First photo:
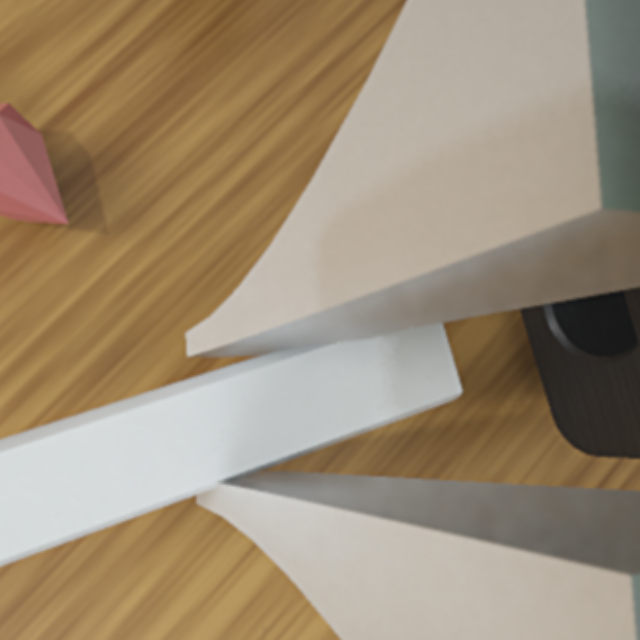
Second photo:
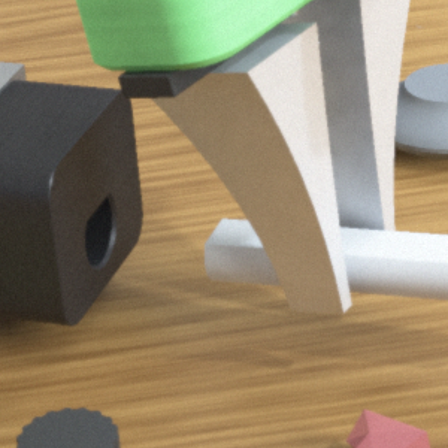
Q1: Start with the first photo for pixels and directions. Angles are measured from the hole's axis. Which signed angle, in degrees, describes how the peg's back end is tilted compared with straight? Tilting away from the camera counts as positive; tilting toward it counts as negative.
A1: -2°
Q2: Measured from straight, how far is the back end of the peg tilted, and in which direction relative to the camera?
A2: 2°, toward the camera
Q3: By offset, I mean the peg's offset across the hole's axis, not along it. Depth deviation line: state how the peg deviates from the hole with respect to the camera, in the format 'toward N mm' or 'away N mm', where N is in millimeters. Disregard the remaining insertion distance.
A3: away 1 mm
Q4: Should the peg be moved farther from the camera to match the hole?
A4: No
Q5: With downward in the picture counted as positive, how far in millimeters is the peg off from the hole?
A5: -1 mm
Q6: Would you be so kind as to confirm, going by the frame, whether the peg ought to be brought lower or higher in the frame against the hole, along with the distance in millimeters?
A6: Lower, 1 mm
